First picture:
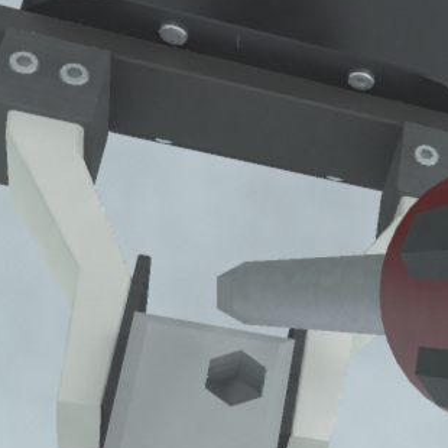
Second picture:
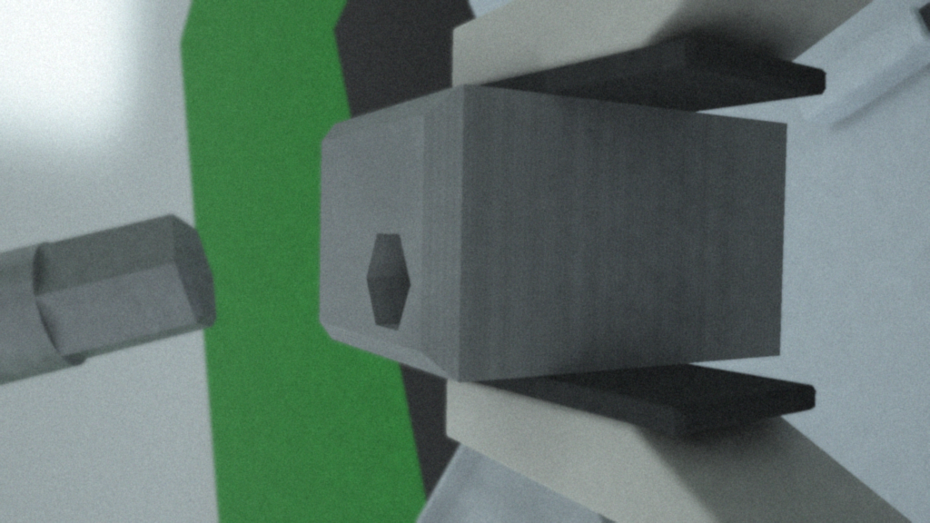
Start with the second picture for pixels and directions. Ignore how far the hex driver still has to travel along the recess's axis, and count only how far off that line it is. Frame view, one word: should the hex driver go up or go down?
down

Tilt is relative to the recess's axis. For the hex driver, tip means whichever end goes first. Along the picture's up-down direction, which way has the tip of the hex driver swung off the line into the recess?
Upward

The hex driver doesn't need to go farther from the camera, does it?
Yes, it does.

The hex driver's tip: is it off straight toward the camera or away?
Toward, by 23.9°.

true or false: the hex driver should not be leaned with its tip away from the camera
false
